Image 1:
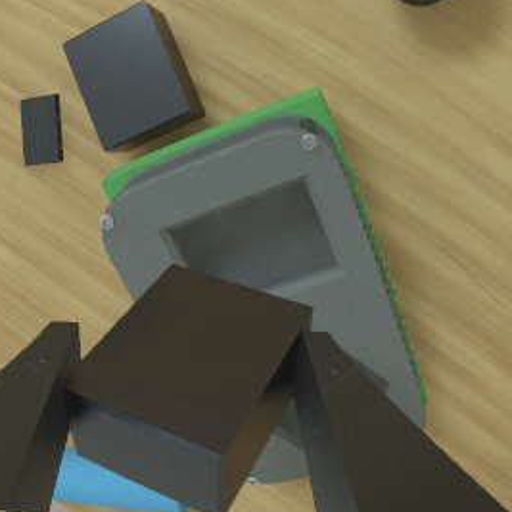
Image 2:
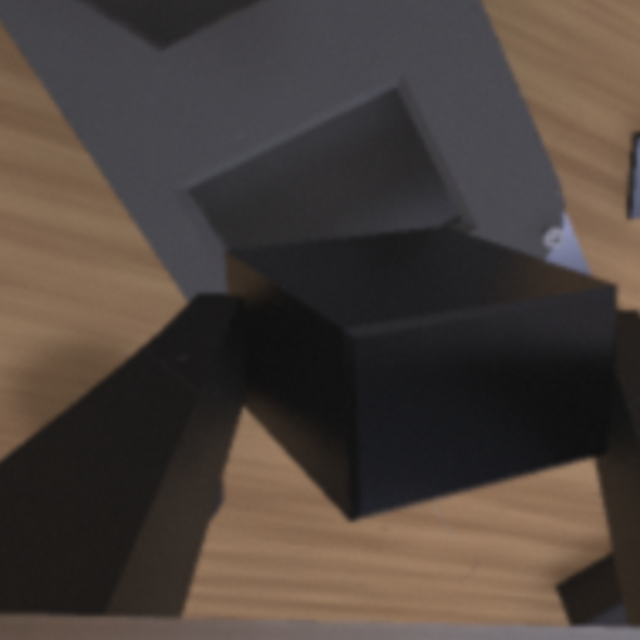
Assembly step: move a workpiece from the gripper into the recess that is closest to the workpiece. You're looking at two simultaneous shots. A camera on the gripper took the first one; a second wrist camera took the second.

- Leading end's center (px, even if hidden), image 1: [240, 318]
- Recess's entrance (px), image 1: [253, 252]
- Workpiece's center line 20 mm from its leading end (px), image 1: [199, 375]
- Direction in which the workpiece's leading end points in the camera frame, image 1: [0.45, -0.57, 0.69]
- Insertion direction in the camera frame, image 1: [0.11, -0.50, 0.86]
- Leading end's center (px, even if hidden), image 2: [341, 306]
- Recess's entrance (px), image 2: [329, 209]
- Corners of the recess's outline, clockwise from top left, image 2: [186, 193], [397, 88], [464, 224], [266, 320]
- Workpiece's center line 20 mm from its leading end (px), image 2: [400, 342]
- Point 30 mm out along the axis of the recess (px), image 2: [335, 274]
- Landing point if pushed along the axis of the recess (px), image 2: [333, 216]
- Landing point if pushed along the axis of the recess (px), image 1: [251, 247]

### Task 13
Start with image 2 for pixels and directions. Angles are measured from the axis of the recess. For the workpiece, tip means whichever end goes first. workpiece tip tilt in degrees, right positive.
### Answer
-21

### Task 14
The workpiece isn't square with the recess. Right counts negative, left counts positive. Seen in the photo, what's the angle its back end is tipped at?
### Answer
-21°

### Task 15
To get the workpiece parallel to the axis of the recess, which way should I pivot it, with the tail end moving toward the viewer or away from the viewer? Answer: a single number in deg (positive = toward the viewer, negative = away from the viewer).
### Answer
-9

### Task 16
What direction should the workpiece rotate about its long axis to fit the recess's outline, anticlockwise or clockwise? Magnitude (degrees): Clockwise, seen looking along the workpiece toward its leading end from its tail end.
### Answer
27° anticlockwise

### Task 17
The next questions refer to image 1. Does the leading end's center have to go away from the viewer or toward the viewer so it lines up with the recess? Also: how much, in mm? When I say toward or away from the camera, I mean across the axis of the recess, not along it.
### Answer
1.4 mm away
